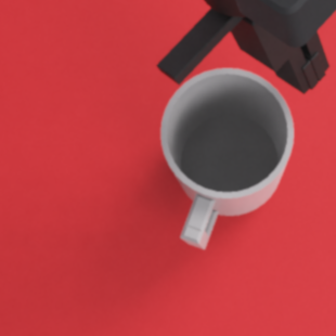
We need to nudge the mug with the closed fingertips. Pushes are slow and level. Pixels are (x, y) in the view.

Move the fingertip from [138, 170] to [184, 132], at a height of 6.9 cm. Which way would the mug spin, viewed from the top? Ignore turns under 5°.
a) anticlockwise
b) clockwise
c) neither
b
